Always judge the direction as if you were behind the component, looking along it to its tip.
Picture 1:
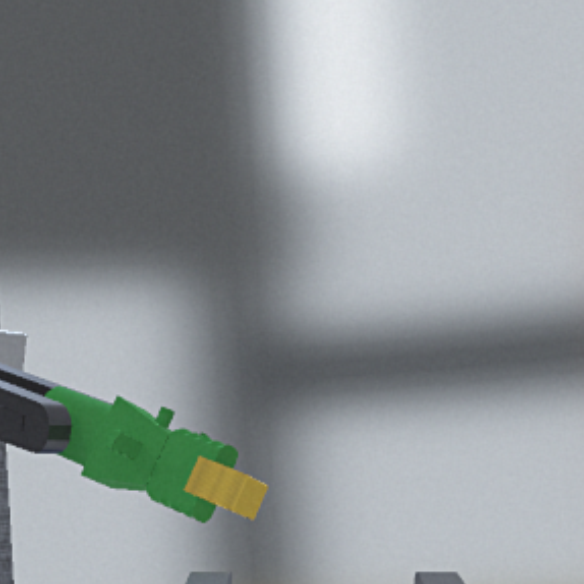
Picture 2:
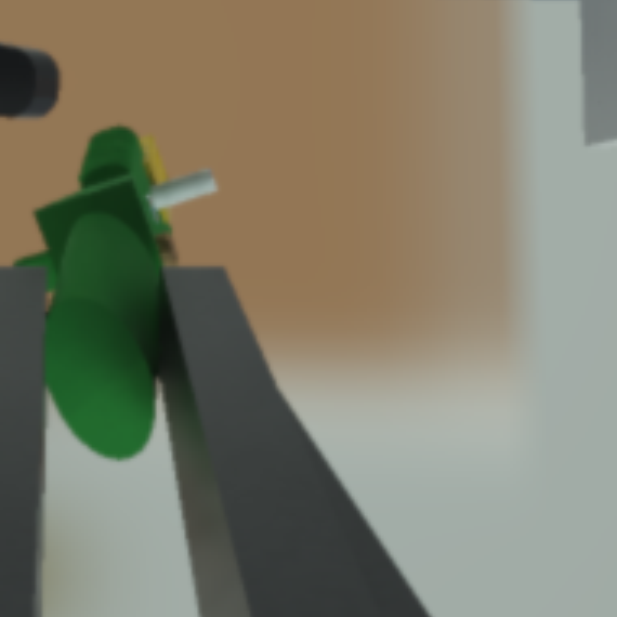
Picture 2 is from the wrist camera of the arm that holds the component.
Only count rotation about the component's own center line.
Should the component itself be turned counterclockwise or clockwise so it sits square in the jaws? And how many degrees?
Clockwise, 20 degrees
